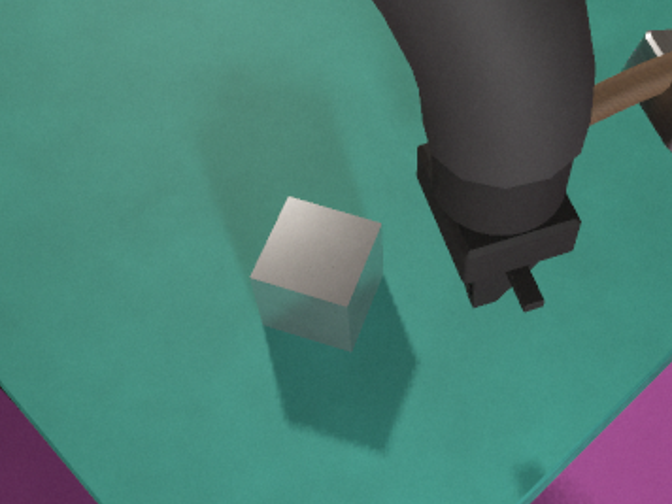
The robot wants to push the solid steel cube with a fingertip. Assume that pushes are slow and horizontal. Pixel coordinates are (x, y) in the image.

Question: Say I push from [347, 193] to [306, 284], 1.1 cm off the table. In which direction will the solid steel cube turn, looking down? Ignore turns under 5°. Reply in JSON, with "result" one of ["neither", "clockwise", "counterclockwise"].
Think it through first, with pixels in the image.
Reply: In the image, it goes mostly down.
The center of mass is at [320, 275]. Projected to the push's height, it's at [322, 290].
The push's line passes left of the center of mass.
Pushing down, left of the center of mass, turns it counterclockwise.
Answer: {"result": "counterclockwise"}
